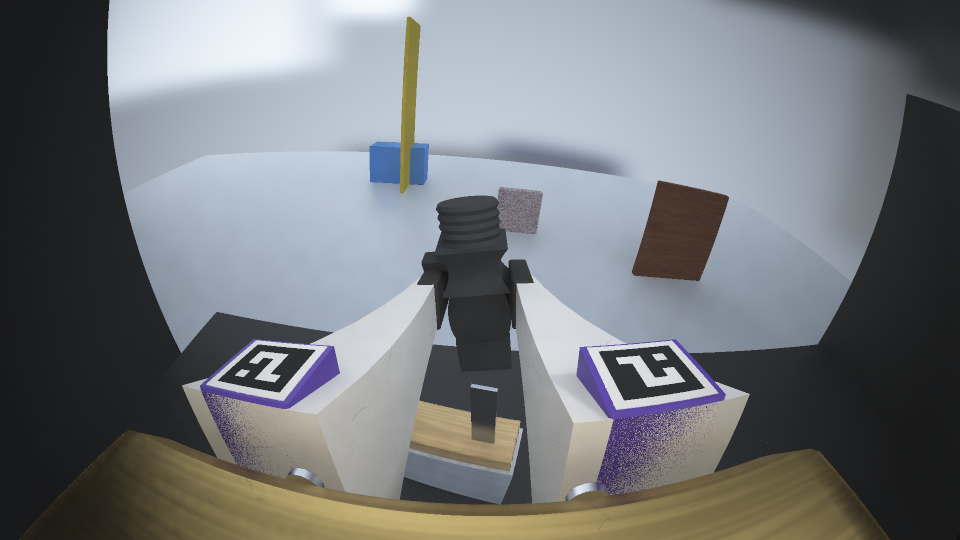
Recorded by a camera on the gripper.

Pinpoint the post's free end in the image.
(484, 387)

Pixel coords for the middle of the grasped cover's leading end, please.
(486, 362)

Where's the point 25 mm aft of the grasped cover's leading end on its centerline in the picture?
(481, 323)

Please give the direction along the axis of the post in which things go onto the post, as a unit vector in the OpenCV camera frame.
[0.02, 0.89, 0.46]

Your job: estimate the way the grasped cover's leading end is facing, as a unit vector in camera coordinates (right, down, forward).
[0.12, 0.89, 0.44]

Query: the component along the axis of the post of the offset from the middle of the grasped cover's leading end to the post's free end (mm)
26.3

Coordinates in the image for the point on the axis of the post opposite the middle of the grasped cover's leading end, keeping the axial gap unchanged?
(484, 354)

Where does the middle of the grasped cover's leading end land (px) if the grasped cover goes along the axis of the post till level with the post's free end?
(485, 395)

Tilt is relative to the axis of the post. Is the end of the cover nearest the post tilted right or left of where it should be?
right

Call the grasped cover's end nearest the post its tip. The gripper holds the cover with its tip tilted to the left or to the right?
The tip is tilted to the right.

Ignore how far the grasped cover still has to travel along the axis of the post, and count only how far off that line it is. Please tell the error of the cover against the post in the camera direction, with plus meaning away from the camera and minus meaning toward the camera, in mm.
-6.0 mm

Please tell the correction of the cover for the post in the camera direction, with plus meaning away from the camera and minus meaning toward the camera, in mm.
+6.0 mm

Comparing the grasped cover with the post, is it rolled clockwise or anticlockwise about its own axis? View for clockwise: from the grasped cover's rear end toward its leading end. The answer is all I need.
anticlockwise

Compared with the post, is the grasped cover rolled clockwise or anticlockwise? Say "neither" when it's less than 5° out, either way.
anticlockwise

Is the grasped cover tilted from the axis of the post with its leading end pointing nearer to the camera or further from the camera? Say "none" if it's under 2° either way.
none

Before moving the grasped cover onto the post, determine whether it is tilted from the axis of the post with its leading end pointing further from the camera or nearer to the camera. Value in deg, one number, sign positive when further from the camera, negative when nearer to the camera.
-1
